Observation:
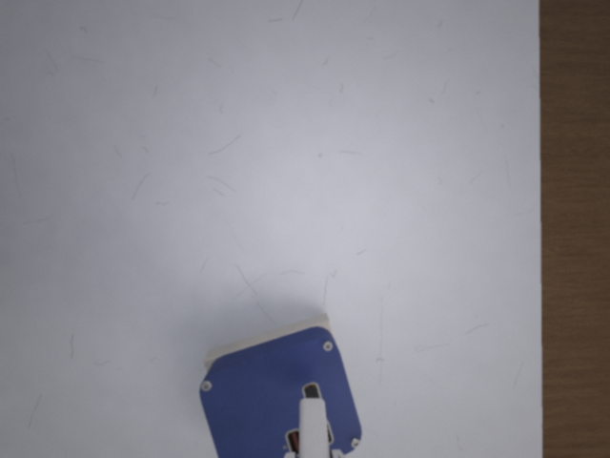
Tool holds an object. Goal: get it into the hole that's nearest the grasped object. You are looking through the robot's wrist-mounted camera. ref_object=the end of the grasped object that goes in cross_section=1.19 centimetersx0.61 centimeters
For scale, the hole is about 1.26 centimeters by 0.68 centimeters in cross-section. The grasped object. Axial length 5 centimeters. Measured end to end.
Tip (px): [311, 397]
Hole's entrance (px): [312, 396]
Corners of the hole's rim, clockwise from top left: [303, 387], [315, 383], [321, 405], [309, 409]
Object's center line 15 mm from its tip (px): [312, 426]
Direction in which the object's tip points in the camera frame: [-0.01, -0.16, 0.99]
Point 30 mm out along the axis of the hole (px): [320, 446]
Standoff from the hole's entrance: 8.9 mm
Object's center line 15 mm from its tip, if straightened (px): [315, 421]
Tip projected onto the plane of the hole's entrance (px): [309, 386]
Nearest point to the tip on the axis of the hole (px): [314, 408]

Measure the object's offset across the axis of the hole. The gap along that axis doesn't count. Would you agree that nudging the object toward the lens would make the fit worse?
Yes

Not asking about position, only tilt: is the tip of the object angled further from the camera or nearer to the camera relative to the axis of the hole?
Nearer

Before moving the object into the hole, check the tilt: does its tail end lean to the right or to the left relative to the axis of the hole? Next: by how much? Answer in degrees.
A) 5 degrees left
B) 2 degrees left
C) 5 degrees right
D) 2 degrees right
A

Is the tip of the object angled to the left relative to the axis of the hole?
No

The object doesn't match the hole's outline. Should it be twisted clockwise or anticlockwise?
anticlockwise
